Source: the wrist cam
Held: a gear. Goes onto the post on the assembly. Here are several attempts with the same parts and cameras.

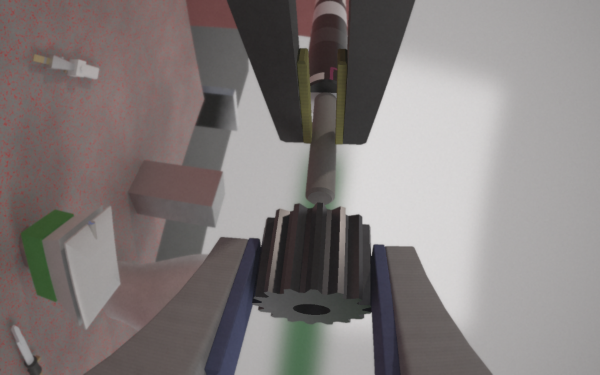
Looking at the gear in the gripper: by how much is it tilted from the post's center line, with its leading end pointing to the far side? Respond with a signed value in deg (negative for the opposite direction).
0.0

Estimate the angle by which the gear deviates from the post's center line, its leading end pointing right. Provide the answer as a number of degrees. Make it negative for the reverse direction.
0.0

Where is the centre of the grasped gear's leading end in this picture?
(317,233)

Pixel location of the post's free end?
(319,198)

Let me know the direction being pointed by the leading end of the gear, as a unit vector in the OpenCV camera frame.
[0.09, -0.78, 0.61]

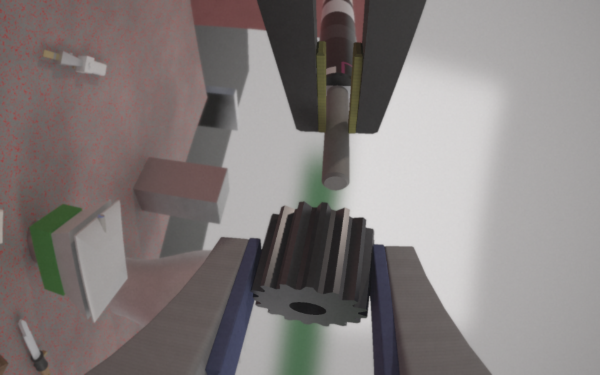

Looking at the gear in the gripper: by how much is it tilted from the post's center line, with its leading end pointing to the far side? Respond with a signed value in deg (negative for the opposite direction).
+1.3

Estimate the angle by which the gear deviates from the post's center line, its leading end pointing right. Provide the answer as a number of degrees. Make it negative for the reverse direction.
+5.3

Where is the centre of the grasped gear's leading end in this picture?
(321,233)

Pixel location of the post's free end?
(335,183)

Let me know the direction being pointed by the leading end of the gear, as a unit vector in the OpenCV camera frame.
[0.18, -0.76, 0.62]

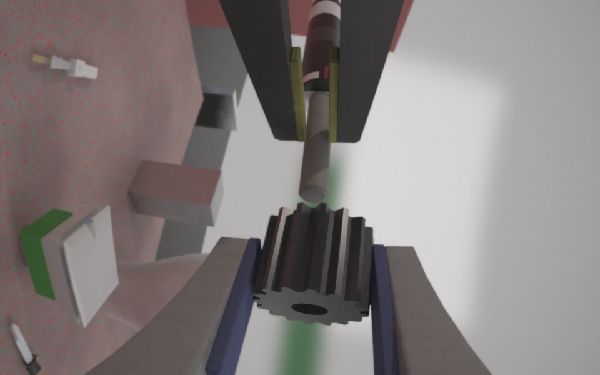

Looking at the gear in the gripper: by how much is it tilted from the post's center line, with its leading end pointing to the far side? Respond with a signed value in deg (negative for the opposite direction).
-0.2

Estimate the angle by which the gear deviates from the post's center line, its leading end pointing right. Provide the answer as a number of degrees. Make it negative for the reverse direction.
+3.5

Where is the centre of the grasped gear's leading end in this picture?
(320,233)

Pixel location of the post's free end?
(313,196)

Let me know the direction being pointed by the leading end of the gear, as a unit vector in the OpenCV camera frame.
[0.15, -0.78, 0.61]

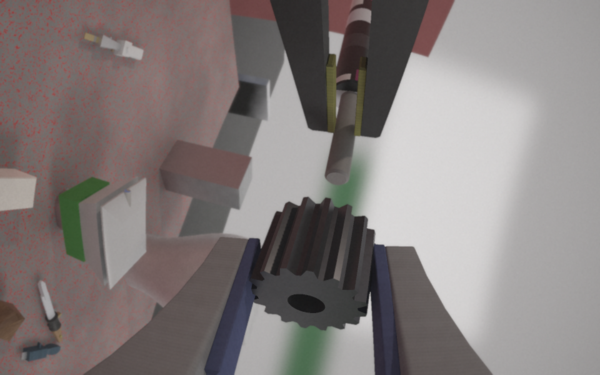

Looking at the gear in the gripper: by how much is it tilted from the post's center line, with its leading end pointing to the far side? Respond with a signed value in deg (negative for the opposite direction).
+10.7

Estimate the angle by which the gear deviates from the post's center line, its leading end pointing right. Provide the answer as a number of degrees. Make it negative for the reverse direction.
+1.5

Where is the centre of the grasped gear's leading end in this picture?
(323,235)

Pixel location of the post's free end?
(336,179)

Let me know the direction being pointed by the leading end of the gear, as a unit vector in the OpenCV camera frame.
[0.23, -0.65, 0.73]

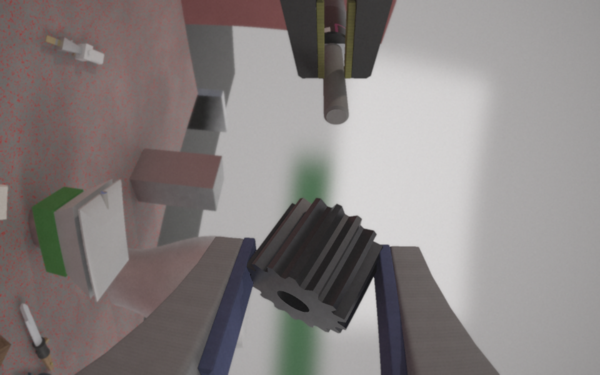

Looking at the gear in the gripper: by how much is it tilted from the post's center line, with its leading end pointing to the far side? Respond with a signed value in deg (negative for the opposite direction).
+4.8

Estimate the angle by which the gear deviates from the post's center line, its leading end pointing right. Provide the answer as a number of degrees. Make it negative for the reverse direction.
+27.5

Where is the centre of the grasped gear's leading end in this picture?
(334,236)

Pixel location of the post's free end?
(336,117)

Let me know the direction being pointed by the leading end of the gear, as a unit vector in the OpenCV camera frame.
[0.50, -0.66, 0.55]

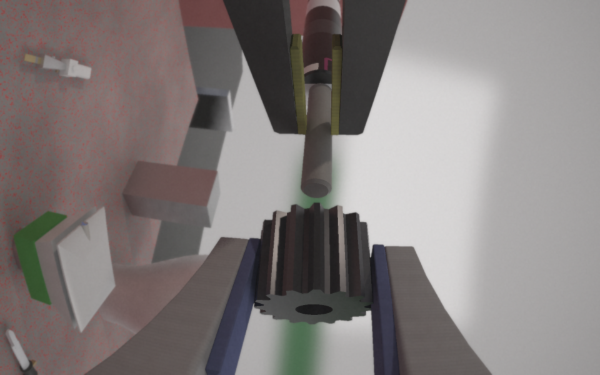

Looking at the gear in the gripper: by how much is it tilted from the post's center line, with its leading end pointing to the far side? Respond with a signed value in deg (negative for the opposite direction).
+0.1

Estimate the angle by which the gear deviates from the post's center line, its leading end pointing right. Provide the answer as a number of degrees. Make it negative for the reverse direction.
-2.3

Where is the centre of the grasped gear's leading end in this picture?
(314,232)

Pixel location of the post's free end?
(316,190)

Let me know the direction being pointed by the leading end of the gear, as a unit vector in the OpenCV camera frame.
[0.03, -0.78, 0.62]

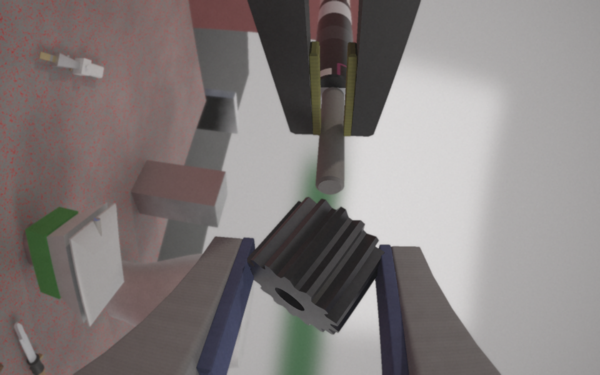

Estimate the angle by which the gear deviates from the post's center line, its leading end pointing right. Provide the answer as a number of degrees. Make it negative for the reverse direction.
+31.2

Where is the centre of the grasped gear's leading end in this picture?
(338,237)

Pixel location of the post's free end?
(329,187)

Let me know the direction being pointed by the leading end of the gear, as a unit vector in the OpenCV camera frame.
[0.59, -0.64, 0.48]

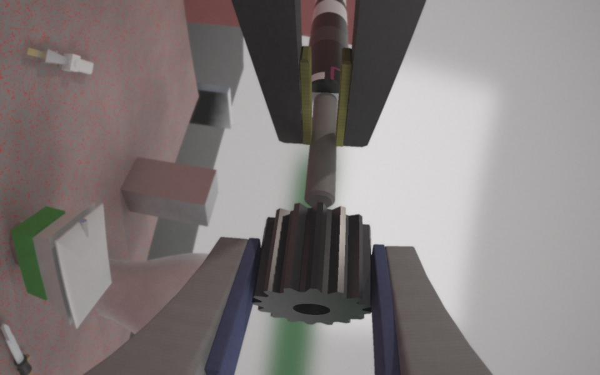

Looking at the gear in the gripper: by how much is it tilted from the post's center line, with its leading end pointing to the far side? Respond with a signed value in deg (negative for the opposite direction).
+0.6

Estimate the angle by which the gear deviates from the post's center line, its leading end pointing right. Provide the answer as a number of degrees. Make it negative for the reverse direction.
+0.2

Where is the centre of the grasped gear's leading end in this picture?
(317,233)

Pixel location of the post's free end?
(319,202)

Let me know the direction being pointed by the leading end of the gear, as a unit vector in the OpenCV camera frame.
[0.09, -0.78, 0.62]
